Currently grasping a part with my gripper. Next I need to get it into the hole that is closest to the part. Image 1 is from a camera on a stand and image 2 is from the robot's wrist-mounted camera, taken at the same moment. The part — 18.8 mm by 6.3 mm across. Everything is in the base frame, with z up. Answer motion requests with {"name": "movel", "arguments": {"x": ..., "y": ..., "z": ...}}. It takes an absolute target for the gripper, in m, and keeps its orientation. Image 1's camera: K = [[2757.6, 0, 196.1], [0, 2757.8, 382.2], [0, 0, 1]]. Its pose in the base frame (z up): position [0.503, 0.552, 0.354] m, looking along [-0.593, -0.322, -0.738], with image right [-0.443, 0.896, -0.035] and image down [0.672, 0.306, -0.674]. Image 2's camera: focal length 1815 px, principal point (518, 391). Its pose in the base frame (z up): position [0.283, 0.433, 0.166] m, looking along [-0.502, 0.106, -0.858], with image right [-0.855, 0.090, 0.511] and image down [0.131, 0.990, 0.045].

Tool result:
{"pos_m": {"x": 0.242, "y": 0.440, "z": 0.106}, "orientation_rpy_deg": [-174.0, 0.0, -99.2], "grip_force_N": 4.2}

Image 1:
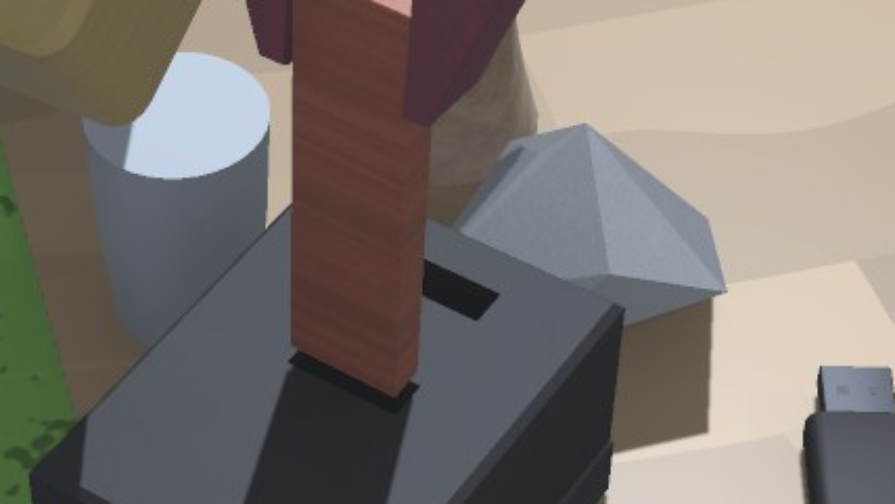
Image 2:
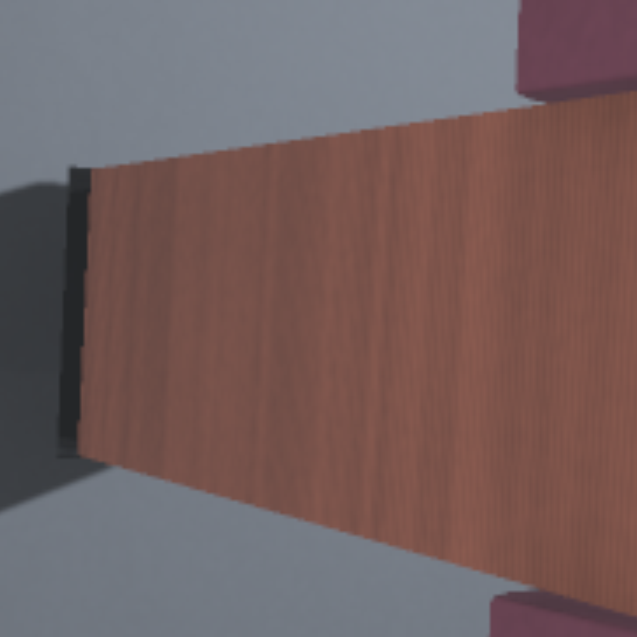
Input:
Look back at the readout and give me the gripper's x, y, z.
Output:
{"x": 0.242, "y": 0.440, "z": 0.106}

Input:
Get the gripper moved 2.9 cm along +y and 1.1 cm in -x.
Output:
{"name": "movel", "arguments": {"x": 0.231, "y": 0.469, "z": 0.106}}

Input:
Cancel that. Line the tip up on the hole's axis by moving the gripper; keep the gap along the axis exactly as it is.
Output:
{"name": "movel", "arguments": {"x": 0.242, "y": 0.440, "z": 0.106}}
